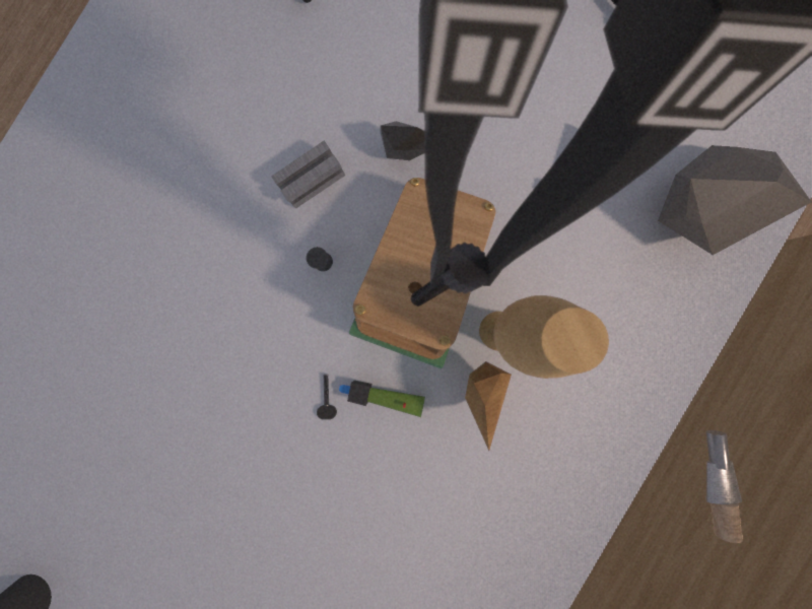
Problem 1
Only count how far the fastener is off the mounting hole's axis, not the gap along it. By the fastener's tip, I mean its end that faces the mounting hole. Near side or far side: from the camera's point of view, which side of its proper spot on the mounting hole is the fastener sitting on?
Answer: Near side
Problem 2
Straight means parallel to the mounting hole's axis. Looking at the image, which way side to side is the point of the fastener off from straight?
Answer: Left
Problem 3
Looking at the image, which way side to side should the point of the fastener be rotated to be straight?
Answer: Right
